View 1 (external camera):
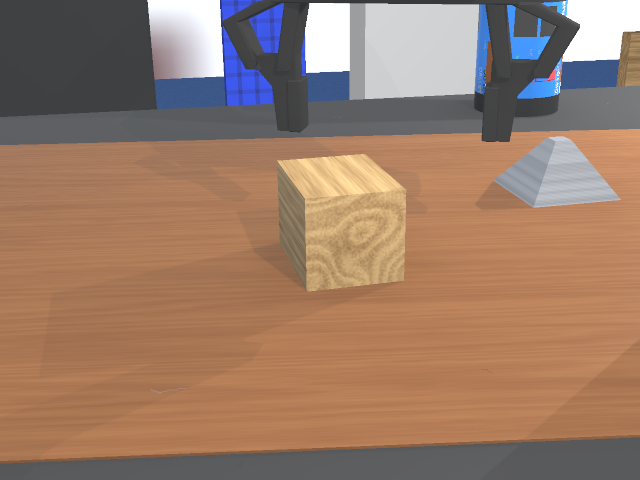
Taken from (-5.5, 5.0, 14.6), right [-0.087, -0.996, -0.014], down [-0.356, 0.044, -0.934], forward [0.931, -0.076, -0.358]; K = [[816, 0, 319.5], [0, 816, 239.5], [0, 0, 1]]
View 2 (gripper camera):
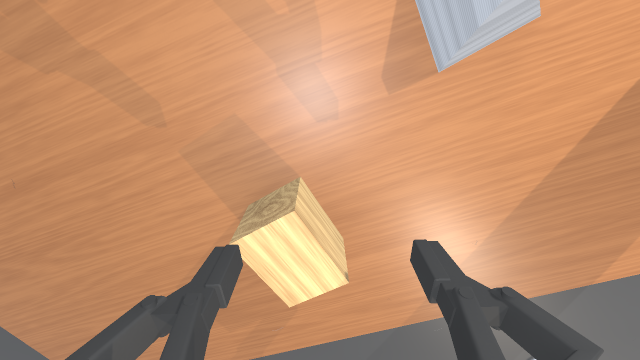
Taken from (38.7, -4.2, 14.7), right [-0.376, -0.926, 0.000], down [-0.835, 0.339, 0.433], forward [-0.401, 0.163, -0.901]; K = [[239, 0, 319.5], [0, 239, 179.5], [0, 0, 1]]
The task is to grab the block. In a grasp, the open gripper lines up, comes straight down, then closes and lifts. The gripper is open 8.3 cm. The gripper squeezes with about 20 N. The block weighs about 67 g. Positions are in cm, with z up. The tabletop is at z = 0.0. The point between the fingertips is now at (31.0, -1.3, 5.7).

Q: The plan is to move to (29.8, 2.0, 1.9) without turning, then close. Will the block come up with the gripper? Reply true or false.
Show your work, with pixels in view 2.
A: Open fingertips: (224, 241) and (347, 238)
Their height above the table: 1.9 cm
Way in: clear.
The fingers overlap it by 2.3 cm from their tips.
Width at the pads: 5.3 cm
Once gripped, the pads press on it about 20° from head-on.
Weight: about 67 g
Center of mass: (295, 240), 0.1 cm horizontally from the middle of where it's gripped
The pads can hold that.
Answer: true

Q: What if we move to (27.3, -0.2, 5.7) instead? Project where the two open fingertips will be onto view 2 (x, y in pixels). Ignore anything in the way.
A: (257, 307) and (406, 303)

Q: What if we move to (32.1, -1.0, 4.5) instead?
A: (231, 224) and (392, 220)

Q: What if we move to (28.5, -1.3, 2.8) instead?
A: (274, 250) and (404, 247)
